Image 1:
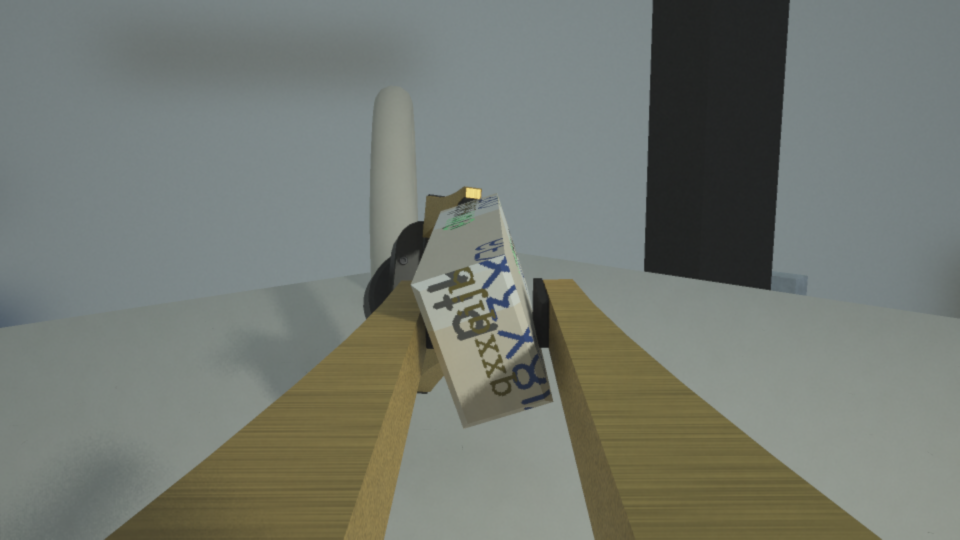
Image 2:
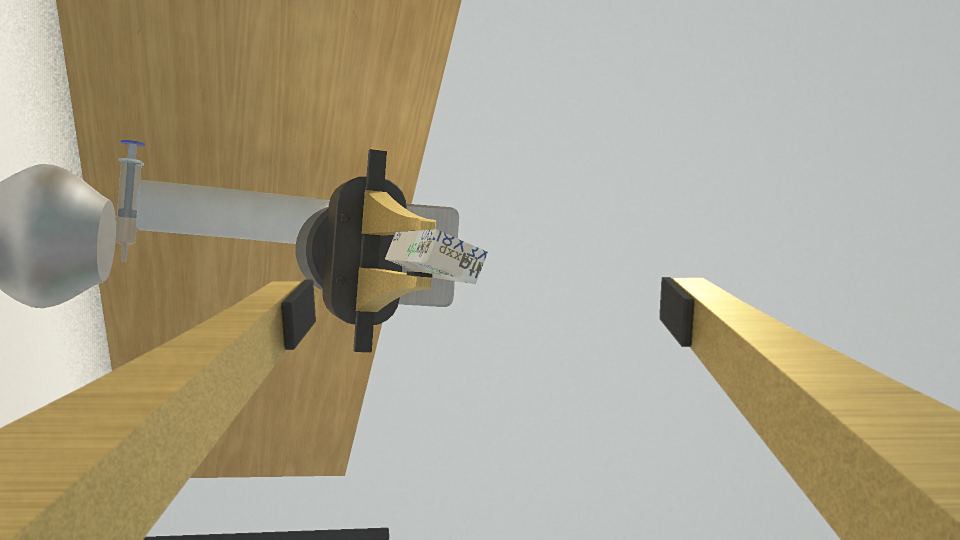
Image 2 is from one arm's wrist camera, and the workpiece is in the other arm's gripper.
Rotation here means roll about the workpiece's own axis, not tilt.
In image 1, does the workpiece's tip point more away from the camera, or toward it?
Away
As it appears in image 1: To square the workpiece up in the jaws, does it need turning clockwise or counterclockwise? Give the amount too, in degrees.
Clockwise, 18°
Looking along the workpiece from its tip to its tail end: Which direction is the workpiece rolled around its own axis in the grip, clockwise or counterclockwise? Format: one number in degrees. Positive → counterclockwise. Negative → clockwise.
-18
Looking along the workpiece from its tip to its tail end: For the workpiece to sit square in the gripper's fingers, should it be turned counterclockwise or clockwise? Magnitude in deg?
Counterclockwise, 18°
